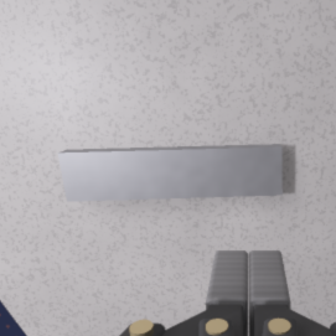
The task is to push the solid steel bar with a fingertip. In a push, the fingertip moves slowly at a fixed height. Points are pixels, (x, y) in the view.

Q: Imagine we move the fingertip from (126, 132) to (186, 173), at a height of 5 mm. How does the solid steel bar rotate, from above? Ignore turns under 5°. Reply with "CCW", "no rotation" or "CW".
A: no rotation
